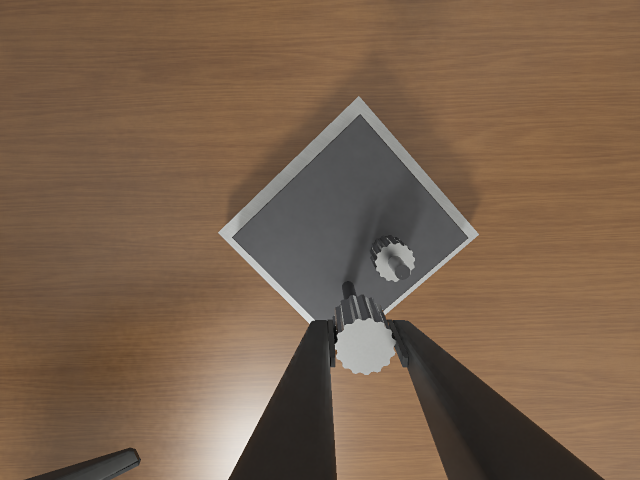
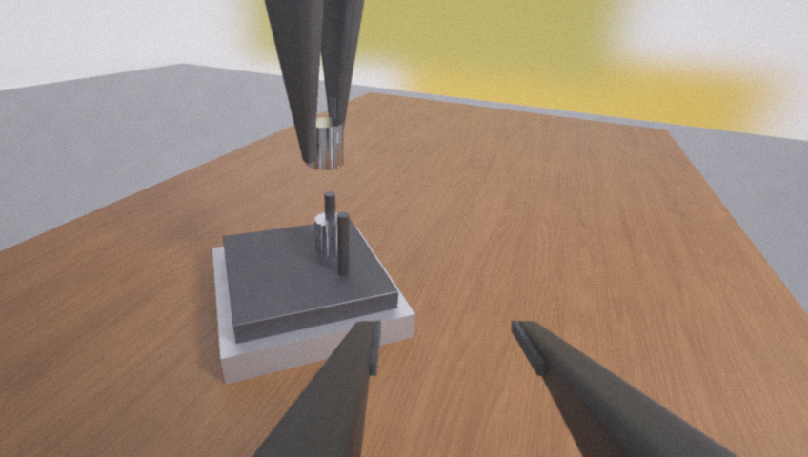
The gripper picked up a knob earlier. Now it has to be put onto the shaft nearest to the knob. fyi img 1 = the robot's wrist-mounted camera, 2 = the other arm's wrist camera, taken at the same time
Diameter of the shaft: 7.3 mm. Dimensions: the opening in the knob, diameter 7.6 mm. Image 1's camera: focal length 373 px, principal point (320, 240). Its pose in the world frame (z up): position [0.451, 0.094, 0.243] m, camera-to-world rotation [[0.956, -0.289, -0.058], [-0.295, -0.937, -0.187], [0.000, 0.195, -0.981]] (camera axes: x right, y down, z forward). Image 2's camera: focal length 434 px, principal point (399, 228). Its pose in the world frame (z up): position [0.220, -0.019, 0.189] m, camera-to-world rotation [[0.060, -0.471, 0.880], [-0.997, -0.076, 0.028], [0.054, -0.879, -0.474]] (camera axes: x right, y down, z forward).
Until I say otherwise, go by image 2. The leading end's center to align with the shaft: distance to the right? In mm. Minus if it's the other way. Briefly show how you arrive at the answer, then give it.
Leading end at (324, 163), shaft at (343, 214)
Gap along the axis ≈ 29.8 mm
Pushed straight on, it lands at (326, 211)
Its miss has a component of 16.7 px to the left
Scale that way ≈ 1.72 px/mm
Offset = 16.7 / 1.72 = 9.7 mm
Answer: 9.7
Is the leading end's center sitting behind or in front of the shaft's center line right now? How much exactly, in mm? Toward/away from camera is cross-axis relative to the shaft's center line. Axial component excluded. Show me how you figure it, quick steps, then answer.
Image 2: leading end at (324, 163), shaft at (343, 214)
Image 1: leading end at (358, 319), shaft at (354, 314)
Let g be the gap along the axis, d the offset away from image 2's camera, and s the offset to the right in image 2
s ≈ -9.7 mm
In image 2 it looks 28.3 mm out along the axis: 0.89 g + 0.45 d + 0.01 s = 28.3
In image 1 it looks 1.1 mm across the axis (right is positive): 0.96 d + 0.27 s = 1.1
Solving: g = 29.9 mm, d = 3.9 mm
Answer: 3.9 mm behind
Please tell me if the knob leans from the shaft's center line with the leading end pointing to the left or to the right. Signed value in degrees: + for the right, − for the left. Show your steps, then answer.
Leading end at (324, 163)
20 mm back along its center line: (323, 128)
If it were straight, that would be at (323, 128)
The difference has a component of 0.0 px to the right
At about 1.89 px/mm, that's 0.0 / 1.89 = 0.0 mm
Its tail end leans asin(0.0 / 20) = 0° that way
Answer: 0
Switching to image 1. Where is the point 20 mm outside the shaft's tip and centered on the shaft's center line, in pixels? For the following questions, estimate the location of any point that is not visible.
(358, 332)
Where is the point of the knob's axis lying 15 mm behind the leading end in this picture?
(362, 336)
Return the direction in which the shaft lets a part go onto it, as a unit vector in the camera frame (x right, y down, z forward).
[0.00, -0.20, 0.98]
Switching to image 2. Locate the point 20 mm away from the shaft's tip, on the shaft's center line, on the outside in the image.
(342, 182)
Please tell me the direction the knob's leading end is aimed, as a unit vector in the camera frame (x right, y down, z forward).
[-0.05, 0.88, 0.47]
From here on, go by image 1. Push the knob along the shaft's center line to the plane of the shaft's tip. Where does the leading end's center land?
(352, 294)
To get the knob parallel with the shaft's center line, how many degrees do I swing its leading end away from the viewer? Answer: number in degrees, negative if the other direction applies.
0
